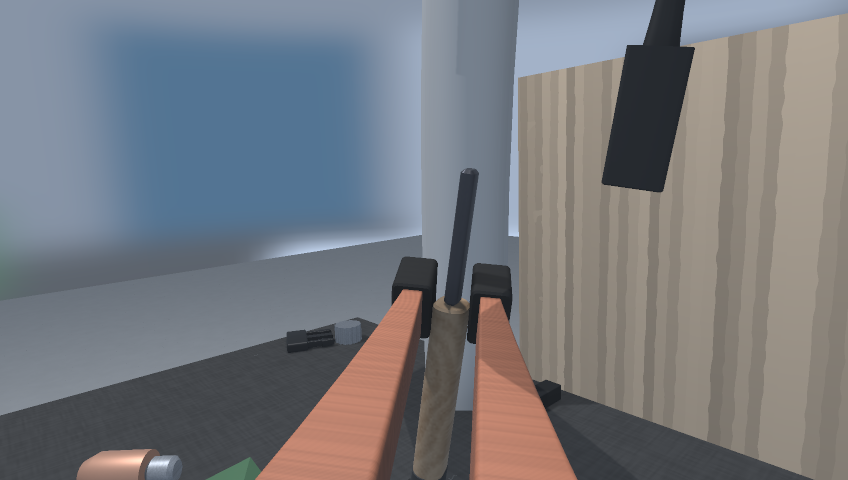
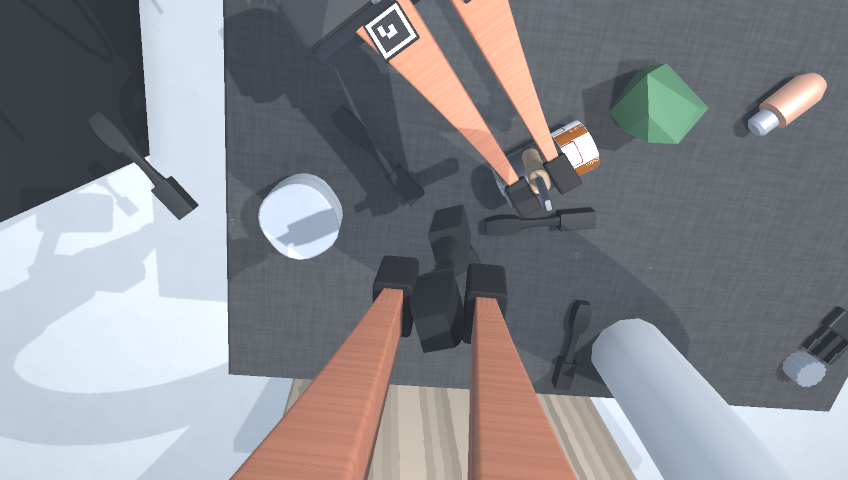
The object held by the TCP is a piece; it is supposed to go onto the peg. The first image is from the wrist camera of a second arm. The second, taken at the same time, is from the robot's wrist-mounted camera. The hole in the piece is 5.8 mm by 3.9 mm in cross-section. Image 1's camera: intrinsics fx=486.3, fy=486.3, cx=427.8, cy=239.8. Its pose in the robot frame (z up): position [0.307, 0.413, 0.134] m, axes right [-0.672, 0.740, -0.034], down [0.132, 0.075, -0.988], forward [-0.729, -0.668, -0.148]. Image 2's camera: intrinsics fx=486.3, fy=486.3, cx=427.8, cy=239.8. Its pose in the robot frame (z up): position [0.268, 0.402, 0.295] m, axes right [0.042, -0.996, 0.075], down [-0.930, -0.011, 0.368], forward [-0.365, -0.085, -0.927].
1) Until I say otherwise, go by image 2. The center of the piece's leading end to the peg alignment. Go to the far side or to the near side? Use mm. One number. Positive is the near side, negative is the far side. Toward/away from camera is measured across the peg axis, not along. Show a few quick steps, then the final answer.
Image 2: leading end at [453, 223], peg at [548, 205]
Image 1: leading end at [632, 184], peg at [470, 169]
Let g be the gap along the axis, d the offset away from image 2's camera, and s the offset to the right in image 2
s ≈ -34.3 mm
In image 2 it looks -5.8 mm out along the axis: 0.31 g + 0.9 d + 0.29 s = -5.8
In image 1 it looks 0.9 mm out along the axis: 0.99 g + 0.11 d + 0.06 s = 0.9
Solving: g = 2.6 mm, d = 3.7 mm
So: 3.7

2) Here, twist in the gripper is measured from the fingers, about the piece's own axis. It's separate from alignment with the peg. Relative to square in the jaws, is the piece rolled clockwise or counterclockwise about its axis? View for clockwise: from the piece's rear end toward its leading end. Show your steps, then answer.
Across its leading end, its midline runs from [438, 226] to [467, 220]
Square in the fingers, that would run from [438, 222] to [467, 224]
So it's rolled about 19° counterclockwise
So: Counterclockwise

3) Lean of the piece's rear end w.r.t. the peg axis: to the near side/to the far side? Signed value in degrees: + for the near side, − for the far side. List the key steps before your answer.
Leading end at [453, 223]
50 mm back along its center line: [443, 281]
If it were straight, that would be at [439, 284]
The difference has a component of 2.3 px to the near side
At about 3.37 px/mm, that's 2.3 / 3.37 = 0.7 mm
Its rear end leans asin(0.7 / 50) = 1° that way, so its leading end points to the far side
So: 1

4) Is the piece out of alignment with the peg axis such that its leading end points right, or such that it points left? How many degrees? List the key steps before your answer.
Leading end at [453, 223]
50 mm back along its center line: [443, 281]
If it were straight, that would be at [439, 284]
The difference has a component of 3.7 px right
At about 3.68 px/mm, that's 3.7 / 3.68 = 1.0 mm
Its rear end leans asin(1.0 / 50) = 1° that way, so its leading end points left
So: Left, 1 degree

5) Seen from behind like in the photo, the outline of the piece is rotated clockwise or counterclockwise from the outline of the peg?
clockwise
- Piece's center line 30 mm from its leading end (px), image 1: [666, 19]
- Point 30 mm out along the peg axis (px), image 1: [489, 27]
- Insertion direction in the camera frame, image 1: [-0.11, 0.96, 0.27]
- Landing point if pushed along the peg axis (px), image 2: [453, 221]
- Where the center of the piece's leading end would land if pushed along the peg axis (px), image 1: [629, 197]
